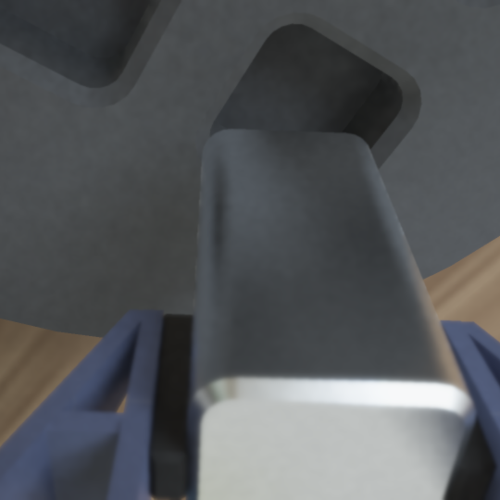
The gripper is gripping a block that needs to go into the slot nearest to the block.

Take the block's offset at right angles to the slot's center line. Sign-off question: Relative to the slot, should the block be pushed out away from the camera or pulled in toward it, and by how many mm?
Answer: In toward the camera, 2 mm

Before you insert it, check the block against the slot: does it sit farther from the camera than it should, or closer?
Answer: Farther

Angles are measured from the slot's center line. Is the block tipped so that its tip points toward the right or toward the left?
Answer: Its tip points toward the right.

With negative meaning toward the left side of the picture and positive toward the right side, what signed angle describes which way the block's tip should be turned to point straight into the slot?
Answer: -2°

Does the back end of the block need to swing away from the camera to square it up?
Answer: Yes

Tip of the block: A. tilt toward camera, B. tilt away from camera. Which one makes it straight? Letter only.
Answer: A

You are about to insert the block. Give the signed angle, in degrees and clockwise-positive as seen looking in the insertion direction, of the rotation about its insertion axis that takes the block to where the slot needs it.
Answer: +29°

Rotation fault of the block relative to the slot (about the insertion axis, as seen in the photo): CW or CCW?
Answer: CCW

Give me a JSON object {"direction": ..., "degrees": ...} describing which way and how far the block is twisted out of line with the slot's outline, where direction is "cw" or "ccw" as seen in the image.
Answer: {"direction": "ccw", "degrees": 29}

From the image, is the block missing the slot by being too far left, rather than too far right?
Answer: Yes

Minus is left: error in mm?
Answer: -5 mm

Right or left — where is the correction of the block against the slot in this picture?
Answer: Right
